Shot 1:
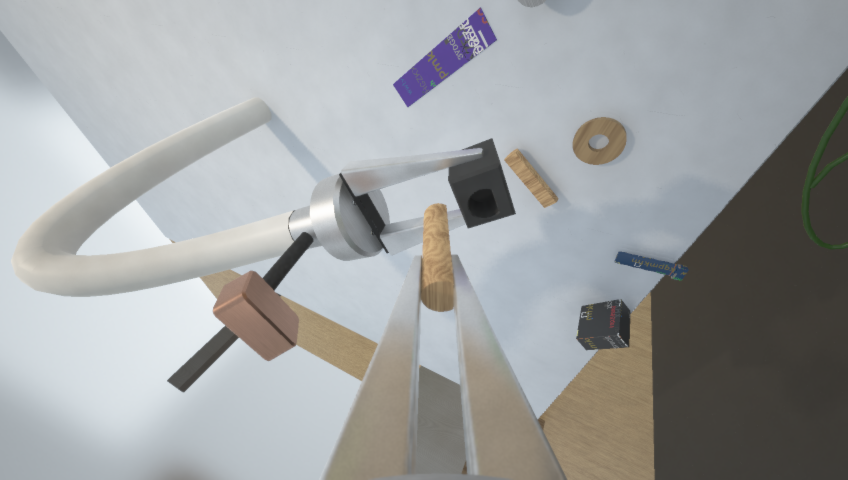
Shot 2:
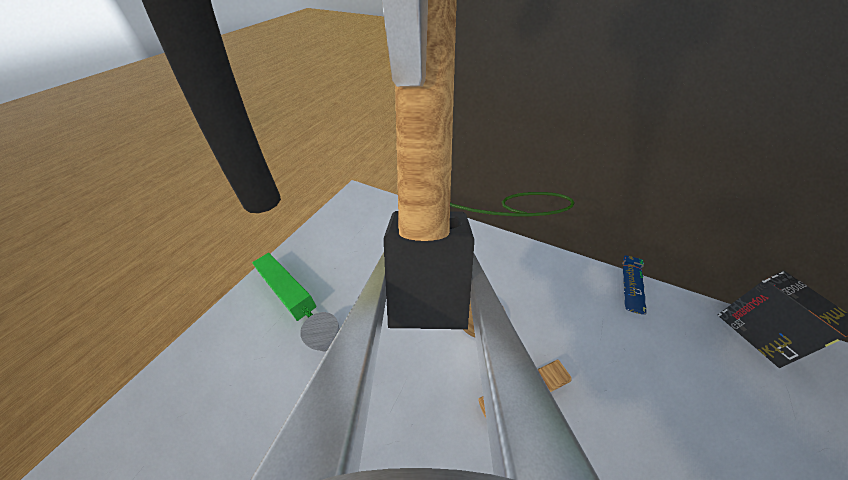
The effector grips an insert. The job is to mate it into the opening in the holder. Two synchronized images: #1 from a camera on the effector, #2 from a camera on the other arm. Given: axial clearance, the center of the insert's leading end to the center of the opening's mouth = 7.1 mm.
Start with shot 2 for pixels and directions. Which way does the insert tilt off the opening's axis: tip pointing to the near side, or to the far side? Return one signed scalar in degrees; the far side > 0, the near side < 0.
-4
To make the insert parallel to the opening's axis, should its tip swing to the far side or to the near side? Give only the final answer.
far side
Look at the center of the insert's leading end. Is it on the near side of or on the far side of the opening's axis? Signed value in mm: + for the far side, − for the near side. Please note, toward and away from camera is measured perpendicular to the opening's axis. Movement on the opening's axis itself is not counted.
-33.6
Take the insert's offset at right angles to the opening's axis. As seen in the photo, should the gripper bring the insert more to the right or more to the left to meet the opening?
It should bring it more to the right.
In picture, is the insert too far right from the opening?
No
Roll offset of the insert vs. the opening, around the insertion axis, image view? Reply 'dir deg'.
cw 21
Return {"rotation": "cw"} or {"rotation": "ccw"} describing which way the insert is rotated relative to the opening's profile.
{"rotation": "cw"}
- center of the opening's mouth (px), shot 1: [485, 204]
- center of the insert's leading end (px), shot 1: [438, 216]
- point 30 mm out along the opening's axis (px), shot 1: [488, 226]
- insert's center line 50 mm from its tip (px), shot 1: [439, 257]
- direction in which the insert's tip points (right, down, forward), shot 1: [0.02, -0.55, 0.83]
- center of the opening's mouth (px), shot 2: [437, 221]
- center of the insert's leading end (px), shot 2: [424, 232]
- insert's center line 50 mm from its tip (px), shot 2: [424, 101]
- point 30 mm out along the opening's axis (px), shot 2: [439, 162]
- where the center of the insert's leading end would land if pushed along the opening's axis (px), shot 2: [423, 247]
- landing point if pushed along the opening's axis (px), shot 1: [438, 211]
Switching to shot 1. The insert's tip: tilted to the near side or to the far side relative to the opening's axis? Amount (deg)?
far side, 1°
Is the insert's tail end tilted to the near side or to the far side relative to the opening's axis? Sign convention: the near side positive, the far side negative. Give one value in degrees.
1
